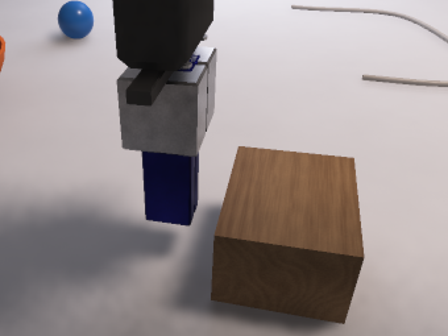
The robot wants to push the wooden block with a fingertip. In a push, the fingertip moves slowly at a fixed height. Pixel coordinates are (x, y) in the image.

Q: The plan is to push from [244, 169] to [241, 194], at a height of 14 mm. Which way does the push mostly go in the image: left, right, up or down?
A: down

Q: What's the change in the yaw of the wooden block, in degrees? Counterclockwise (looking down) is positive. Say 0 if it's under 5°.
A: 8
